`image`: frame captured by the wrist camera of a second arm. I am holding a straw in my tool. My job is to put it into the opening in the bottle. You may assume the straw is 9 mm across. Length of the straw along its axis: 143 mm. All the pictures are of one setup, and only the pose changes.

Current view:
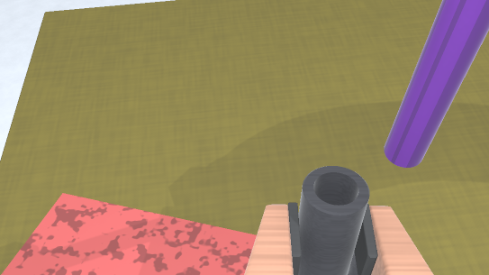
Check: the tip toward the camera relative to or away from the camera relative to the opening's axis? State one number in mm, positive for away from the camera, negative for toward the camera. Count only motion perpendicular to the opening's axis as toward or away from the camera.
9
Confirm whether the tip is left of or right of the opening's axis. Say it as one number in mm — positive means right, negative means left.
13
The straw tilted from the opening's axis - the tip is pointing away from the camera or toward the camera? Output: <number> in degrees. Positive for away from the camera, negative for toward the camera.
7.8

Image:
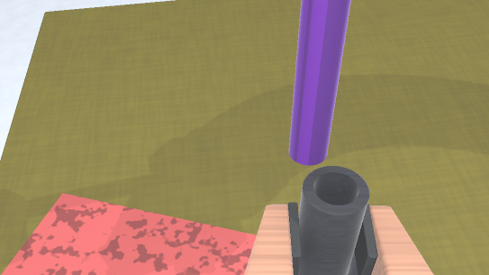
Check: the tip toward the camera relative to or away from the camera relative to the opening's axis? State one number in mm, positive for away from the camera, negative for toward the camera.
6
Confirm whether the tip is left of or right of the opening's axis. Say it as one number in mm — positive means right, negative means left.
-8
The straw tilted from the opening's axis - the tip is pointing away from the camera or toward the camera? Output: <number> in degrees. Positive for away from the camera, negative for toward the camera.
-2.1

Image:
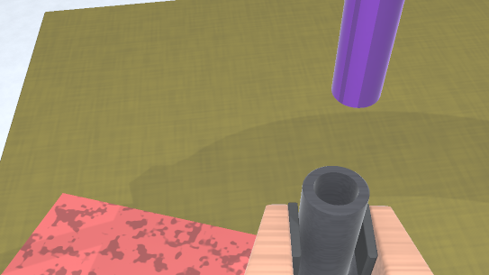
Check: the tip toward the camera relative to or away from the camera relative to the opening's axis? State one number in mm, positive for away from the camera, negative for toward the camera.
-4
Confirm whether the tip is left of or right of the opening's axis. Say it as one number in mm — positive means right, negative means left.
0
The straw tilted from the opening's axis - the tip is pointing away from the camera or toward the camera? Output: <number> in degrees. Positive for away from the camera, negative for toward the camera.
5.9

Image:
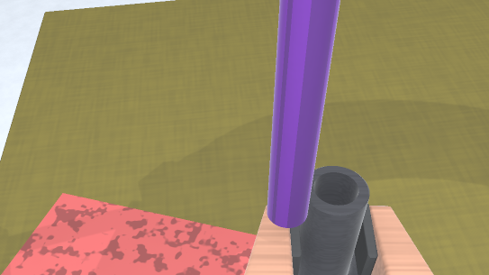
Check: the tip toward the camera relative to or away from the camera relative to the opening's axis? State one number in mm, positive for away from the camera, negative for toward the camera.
-10
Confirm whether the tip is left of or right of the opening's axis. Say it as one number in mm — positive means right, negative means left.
-10
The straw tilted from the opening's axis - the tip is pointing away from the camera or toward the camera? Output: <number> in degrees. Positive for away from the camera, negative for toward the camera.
0.0

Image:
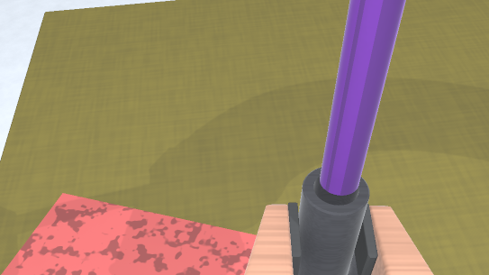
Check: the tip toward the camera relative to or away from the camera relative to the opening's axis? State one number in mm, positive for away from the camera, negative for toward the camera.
0
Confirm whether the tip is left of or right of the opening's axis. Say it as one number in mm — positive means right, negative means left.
0
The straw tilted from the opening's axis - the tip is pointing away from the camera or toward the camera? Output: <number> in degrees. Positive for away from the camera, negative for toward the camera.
0.0

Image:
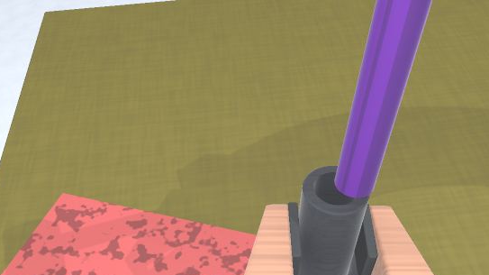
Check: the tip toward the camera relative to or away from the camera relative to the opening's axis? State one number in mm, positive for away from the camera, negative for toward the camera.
0
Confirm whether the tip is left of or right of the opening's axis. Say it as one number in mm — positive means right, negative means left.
4
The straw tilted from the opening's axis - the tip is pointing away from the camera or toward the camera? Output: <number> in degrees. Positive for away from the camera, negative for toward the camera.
-3.8

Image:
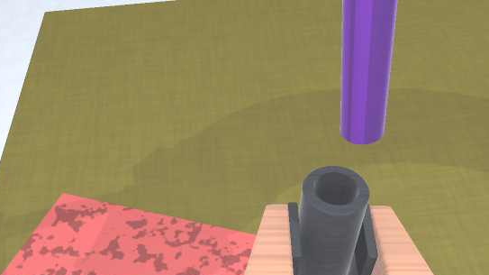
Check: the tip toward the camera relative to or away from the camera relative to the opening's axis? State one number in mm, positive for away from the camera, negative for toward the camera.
1
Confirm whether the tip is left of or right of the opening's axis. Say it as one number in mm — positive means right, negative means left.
3
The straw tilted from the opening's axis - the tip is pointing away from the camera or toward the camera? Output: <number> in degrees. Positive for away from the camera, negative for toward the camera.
2.7

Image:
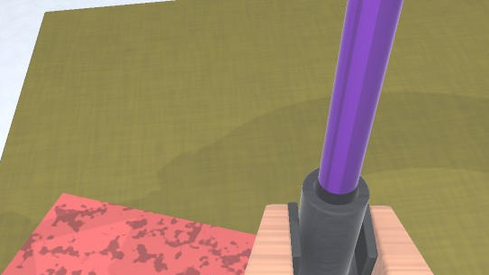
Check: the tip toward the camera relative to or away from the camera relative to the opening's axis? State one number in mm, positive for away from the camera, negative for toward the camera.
0
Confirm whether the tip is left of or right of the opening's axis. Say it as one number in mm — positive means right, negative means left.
0
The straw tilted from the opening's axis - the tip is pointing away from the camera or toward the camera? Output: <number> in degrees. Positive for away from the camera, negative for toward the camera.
0.0
